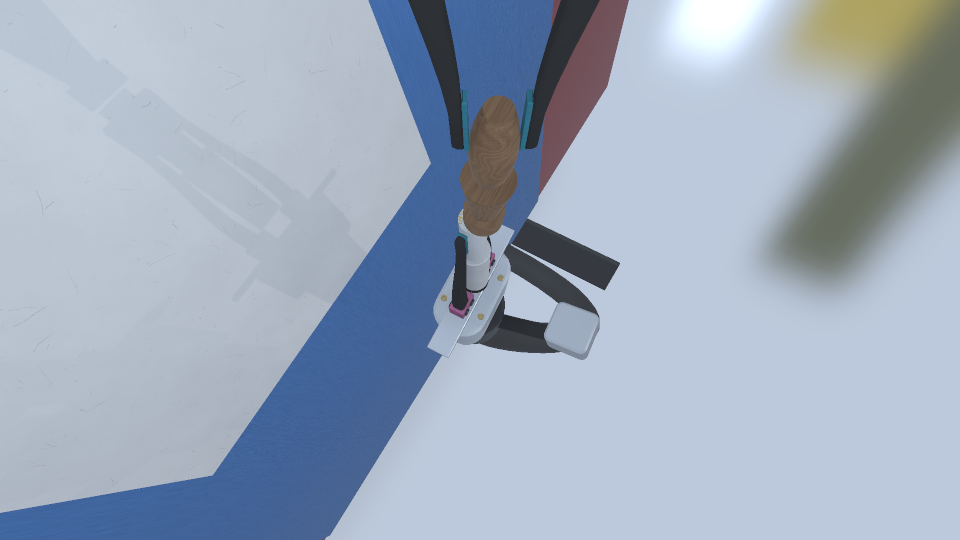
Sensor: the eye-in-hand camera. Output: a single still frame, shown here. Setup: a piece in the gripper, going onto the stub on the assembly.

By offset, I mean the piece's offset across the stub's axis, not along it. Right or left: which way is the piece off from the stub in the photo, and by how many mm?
Right, 5 mm
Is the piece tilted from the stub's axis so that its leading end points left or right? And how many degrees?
3 deg left
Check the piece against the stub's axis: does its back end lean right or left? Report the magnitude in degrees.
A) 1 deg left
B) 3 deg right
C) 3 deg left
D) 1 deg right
B
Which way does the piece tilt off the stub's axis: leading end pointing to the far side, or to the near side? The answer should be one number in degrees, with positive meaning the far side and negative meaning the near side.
0
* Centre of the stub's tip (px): [473, 219]
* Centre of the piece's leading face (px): [483, 218]
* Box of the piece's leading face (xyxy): [463, 199, 502, 236]
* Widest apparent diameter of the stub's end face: 30 px
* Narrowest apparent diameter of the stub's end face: 28 px
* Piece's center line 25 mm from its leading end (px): [486, 193]
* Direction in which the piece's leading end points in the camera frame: [-0.05, 0.28, 0.96]
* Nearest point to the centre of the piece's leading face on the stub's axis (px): [473, 218]
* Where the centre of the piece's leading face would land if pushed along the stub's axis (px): [482, 219]
